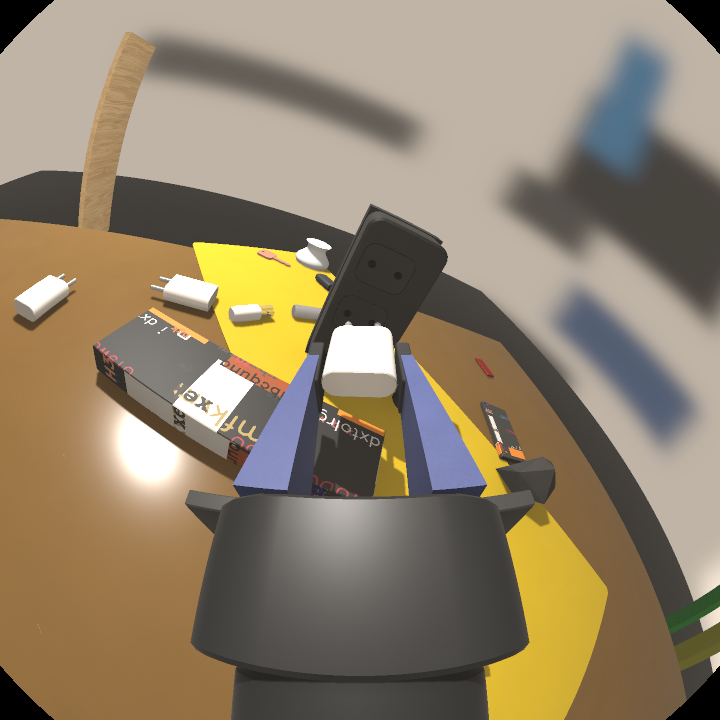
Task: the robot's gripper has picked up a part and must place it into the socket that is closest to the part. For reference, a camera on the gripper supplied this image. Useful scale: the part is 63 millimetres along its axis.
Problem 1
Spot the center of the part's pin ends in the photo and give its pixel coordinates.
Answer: (363, 324)
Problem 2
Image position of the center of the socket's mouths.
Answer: (359, 318)
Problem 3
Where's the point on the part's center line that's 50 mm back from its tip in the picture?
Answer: (360, 369)
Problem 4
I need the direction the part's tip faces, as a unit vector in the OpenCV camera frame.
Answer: [0.04, -0.56, 0.83]
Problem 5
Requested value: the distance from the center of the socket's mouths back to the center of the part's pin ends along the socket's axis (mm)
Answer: 16.4 mm
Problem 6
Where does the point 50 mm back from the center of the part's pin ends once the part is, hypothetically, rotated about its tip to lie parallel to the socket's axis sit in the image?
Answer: (363, 372)
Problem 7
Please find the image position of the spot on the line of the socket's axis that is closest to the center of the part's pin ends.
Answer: (359, 330)
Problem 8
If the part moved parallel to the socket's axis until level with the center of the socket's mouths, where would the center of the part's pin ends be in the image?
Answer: (362, 313)
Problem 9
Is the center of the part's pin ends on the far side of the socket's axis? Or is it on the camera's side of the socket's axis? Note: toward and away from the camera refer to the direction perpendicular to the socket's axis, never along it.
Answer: camera's side
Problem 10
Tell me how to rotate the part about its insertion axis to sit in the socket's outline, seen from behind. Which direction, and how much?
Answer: Clockwise, 25 degrees
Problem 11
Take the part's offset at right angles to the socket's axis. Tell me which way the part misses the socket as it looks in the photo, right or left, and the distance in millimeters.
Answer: Right, 2.2 millimeters
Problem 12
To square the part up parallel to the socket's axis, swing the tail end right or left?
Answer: right
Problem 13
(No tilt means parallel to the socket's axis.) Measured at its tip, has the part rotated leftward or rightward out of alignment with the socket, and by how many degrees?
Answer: Rightward, 2°
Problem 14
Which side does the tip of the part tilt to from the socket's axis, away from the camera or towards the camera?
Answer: away
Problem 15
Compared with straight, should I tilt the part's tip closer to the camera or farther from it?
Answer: Closer to the camera.
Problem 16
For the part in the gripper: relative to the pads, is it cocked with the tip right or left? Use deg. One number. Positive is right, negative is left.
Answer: +2
